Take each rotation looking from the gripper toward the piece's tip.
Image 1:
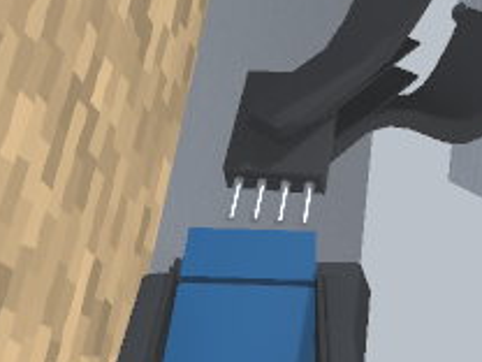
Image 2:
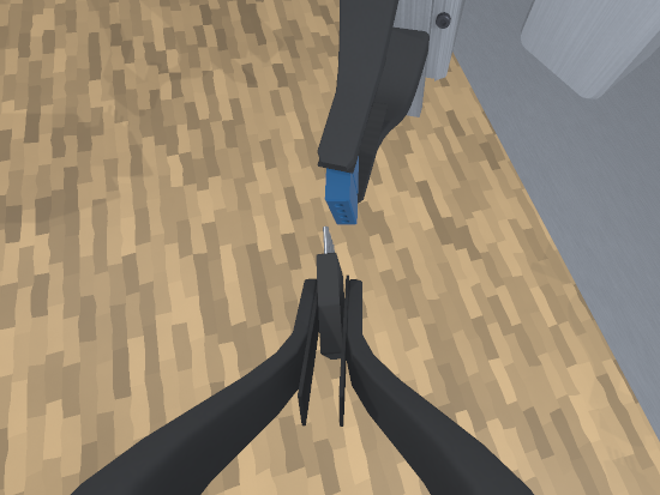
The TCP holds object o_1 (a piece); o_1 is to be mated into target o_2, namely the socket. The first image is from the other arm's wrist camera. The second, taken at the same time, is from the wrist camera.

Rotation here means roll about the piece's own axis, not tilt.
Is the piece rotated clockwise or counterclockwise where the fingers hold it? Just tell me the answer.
counterclockwise
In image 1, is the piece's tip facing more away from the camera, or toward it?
toward
